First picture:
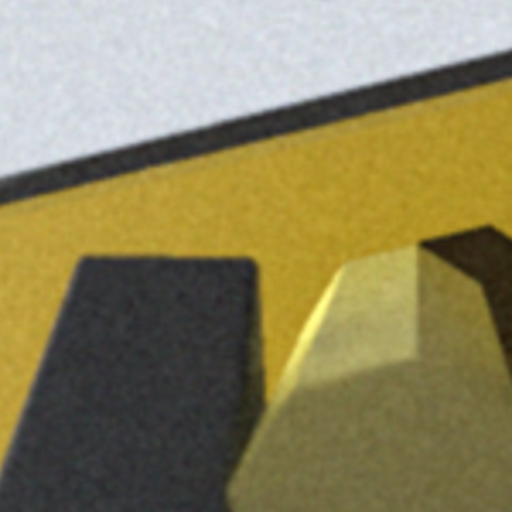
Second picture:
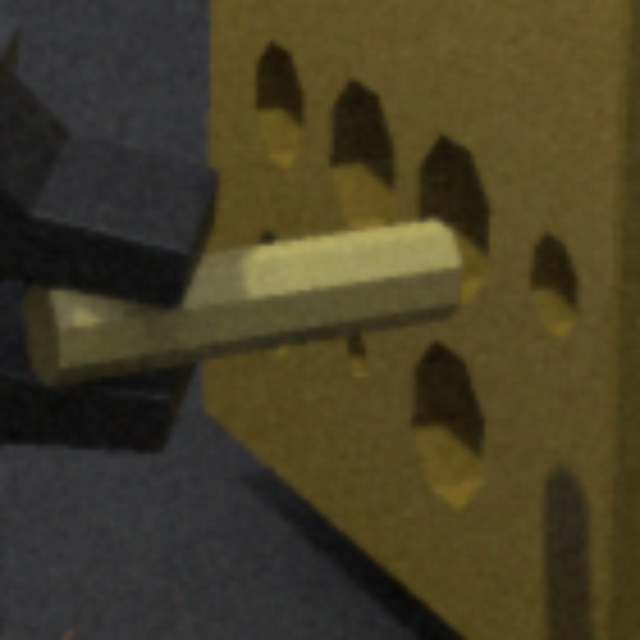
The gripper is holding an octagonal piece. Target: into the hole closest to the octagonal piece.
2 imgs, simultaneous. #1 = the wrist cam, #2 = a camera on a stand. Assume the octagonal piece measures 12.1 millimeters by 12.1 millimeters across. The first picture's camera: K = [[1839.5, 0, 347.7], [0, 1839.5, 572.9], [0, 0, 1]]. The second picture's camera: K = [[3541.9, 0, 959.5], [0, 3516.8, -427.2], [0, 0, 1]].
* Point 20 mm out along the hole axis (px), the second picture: x=417, y=308
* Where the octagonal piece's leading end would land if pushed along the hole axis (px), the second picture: x=561, y=250
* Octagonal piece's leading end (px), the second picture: x=441, y=270
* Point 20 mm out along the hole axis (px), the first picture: x=484, y=351
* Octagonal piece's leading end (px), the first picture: x=401, y=341
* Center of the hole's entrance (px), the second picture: x=554, y=284
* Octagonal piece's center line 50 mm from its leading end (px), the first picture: x=390, y=498
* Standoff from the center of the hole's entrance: 17.4 mm
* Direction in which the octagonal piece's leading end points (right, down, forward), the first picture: [0.04, -0.25, 0.97]
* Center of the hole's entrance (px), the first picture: x=473, y=316
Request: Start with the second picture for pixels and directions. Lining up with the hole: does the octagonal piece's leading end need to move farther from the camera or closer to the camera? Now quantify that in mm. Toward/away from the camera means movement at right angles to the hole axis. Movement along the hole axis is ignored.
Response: Farther, 3.5 mm
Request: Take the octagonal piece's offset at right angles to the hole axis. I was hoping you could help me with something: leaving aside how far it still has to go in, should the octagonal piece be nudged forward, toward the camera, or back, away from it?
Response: back
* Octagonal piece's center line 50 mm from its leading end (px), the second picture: x=69, y=328
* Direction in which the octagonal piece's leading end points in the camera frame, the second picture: [0.83, -0.03, 0.56]
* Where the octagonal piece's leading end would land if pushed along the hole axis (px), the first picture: x=401, y=311
